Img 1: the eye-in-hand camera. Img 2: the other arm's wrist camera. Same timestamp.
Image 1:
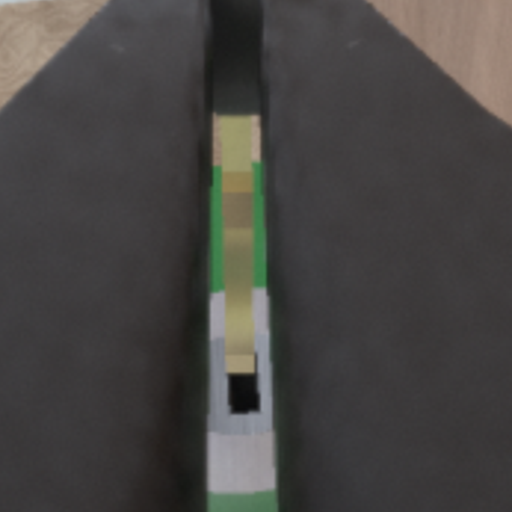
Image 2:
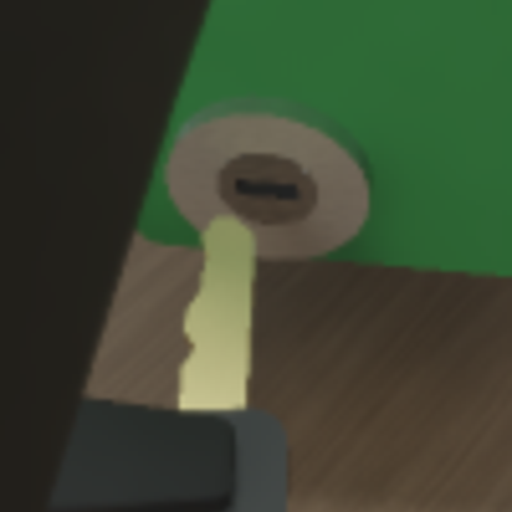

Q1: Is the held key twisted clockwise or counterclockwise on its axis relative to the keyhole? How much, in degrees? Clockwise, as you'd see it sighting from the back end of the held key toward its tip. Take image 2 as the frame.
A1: clockwise, 1°
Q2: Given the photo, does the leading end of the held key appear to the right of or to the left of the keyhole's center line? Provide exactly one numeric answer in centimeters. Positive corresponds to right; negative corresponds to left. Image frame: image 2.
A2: -0.43
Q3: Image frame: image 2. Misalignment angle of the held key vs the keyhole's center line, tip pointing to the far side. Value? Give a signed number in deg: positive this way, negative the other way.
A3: -3
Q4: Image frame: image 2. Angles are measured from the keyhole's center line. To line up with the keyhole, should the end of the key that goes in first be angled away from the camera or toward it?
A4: away
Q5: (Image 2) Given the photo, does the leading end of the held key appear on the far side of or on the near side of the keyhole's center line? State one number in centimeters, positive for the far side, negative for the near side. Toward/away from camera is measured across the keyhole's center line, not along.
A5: 0.13
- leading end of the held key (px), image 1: (240, 365)
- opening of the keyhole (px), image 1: (243, 382)
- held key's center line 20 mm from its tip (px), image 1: (237, 168)
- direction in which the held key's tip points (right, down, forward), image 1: [0.05, 0.93, 0.37]
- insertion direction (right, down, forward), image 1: [0.15, 0.85, 0.51]
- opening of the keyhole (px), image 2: (267, 189)
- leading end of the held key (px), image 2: (225, 222)
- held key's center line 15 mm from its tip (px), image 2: (218, 324)
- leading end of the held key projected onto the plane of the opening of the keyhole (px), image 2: (235, 187)
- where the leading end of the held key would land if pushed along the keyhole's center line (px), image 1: (247, 415)
